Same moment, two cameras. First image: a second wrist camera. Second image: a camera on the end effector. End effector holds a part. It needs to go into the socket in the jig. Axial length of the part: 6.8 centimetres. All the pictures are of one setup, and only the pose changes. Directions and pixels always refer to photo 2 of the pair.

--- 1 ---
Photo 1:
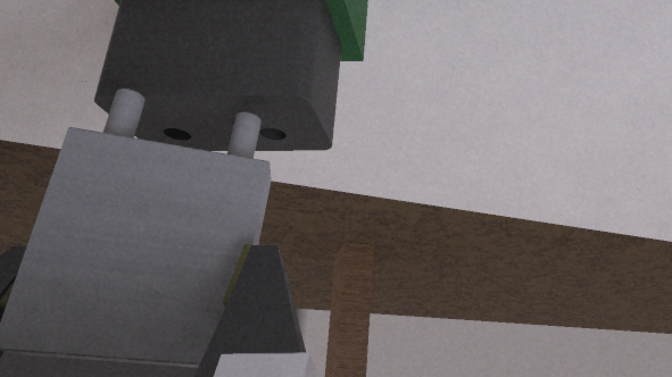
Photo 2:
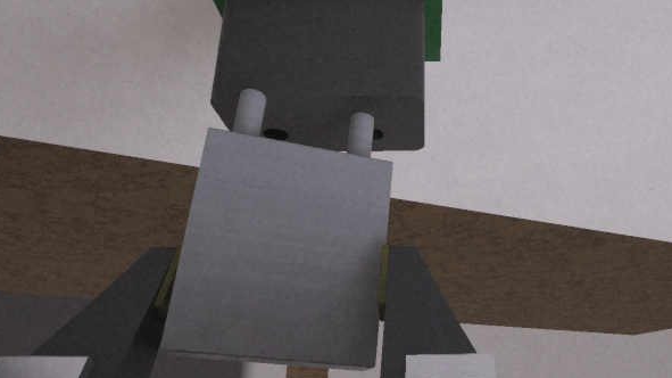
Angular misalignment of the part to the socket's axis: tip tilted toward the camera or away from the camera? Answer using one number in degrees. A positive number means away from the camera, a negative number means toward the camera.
-1

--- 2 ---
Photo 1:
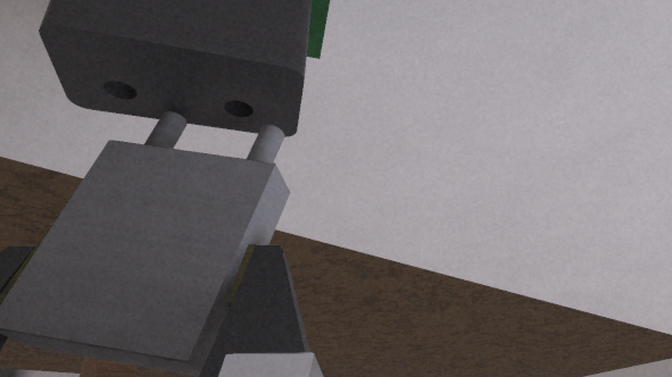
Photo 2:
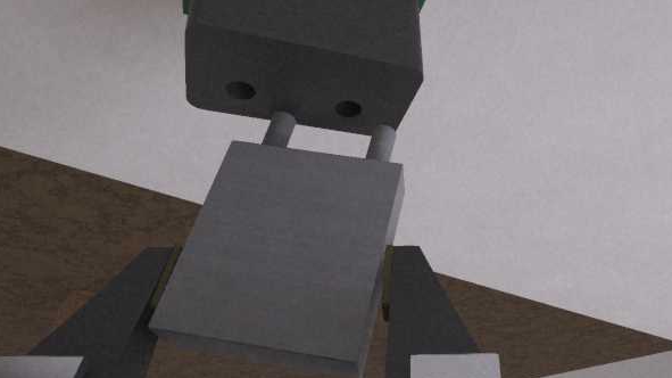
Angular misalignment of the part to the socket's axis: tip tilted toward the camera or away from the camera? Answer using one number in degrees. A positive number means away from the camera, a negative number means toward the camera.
3
